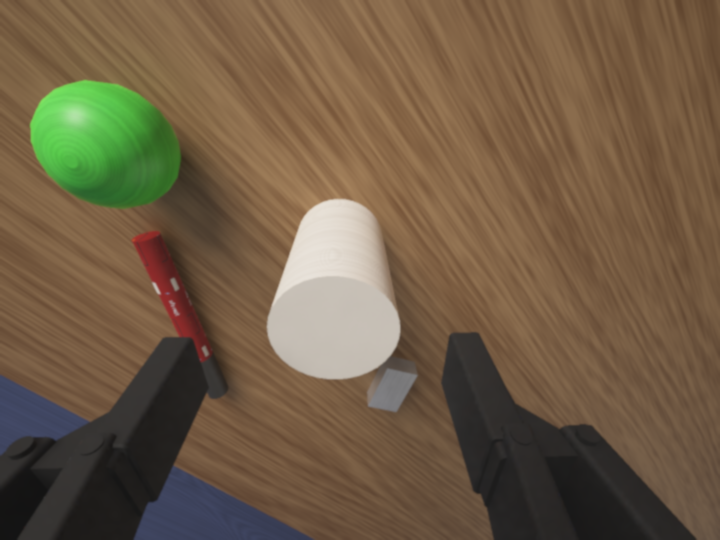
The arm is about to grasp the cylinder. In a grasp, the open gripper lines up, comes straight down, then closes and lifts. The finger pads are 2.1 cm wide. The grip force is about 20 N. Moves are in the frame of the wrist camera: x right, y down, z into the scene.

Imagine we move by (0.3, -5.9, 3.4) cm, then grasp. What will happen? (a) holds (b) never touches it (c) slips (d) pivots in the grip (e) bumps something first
b

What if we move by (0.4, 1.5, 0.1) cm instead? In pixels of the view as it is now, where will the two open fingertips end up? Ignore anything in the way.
(217, 406) and (456, 401)

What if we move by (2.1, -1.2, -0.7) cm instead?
(259, 331) and (516, 327)

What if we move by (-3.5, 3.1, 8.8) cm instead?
(214, 373) and (349, 371)
